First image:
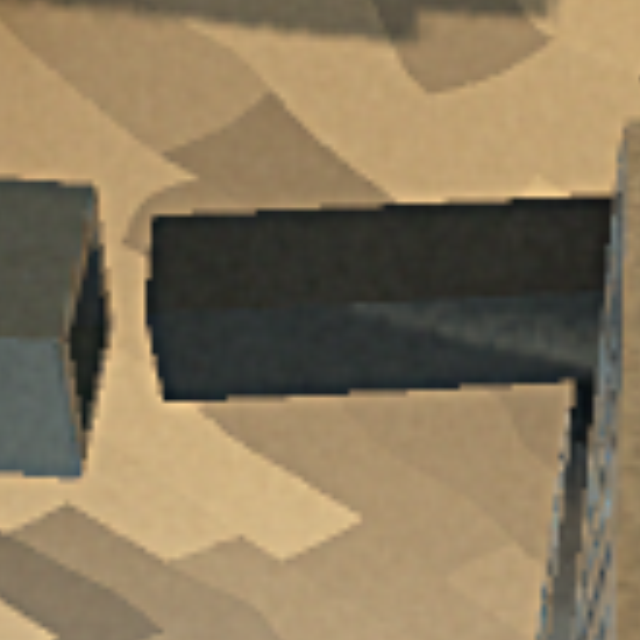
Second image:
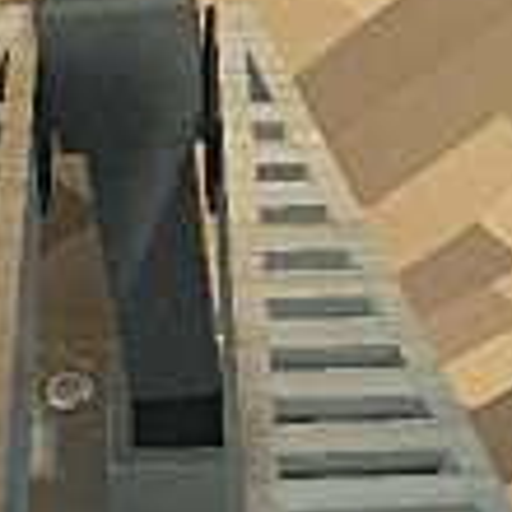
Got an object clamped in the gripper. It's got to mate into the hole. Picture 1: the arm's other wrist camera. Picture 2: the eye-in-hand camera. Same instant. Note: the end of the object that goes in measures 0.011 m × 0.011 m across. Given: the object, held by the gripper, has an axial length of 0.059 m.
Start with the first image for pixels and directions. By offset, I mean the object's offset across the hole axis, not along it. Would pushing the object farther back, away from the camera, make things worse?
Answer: Yes
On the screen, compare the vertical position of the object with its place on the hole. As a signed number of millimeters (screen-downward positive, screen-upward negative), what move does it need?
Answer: +2 mm
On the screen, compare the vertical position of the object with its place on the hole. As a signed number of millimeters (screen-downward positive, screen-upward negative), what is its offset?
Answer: -2 mm
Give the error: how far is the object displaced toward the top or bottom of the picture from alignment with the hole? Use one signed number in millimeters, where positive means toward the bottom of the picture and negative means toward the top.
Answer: -2 mm
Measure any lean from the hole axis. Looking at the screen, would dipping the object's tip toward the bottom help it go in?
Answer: No
